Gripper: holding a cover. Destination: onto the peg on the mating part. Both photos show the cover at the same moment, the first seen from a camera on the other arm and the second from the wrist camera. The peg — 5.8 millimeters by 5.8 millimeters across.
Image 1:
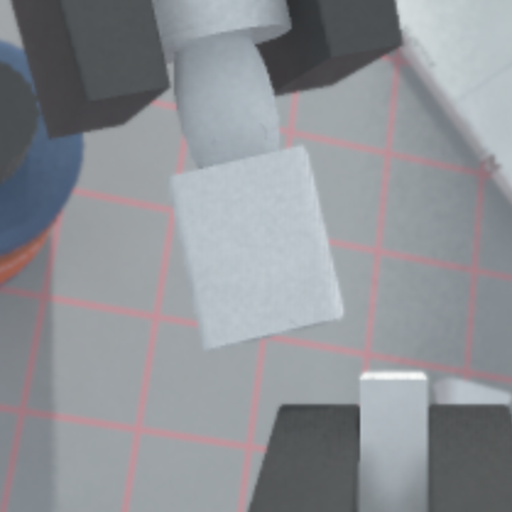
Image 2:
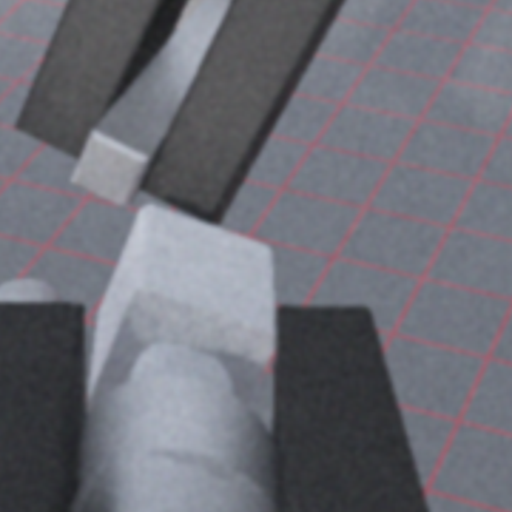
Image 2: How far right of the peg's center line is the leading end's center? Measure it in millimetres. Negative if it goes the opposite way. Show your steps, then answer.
Leading end at (184, 282), peg at (108, 172)
Gap along the axis ≈ 3.4 mm
Pushed straight on, it lands at (193, 267)
Its miss has a component of 85.2 px right
Scale that way ≈ 10.46 px/mm
Offset = 85.2 / 10.46 = 8.1 mm
=> 8.1
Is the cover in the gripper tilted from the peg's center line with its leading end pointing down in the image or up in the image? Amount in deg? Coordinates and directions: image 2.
3° up
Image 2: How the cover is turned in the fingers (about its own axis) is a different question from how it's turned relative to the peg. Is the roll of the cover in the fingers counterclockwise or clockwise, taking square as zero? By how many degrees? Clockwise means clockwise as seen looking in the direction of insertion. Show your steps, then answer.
Across its leading end, its midline runs from (119, 259) to (249, 304)
Square in the fingers, that would run from (115, 281) to (253, 283)
So it's rolled about 20° clockwise
=> 20° clockwise
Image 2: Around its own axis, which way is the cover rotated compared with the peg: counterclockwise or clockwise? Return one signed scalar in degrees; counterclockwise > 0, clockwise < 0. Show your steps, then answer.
Across its leading end, its midline runs from (119, 259) to (249, 304)
Matched to the peg, that would run from (119, 258) to (248, 306)
So it's rolled about 1° counterclockwise
=> 1
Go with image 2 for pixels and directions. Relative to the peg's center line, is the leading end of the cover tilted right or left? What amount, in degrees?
13° left
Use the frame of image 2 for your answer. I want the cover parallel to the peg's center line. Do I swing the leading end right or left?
Right
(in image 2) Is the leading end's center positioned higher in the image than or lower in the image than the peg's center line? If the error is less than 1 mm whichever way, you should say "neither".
Lower
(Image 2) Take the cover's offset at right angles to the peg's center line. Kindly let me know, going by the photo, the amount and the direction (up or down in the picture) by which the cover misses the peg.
Down, 8.6 mm
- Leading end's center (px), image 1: (277, 333)
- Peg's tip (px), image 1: (393, 372)
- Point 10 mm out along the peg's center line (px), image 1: (394, 258)
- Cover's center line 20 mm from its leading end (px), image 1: (230, 123)
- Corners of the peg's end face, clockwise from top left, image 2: (93, 137), (141, 161), (122, 206), (74, 182)
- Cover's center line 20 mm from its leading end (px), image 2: (180, 399)
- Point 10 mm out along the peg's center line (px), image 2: (75, 213)
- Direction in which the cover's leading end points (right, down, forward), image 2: [0.01, -0.30, 0.96]
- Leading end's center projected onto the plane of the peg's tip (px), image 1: (276, 370)
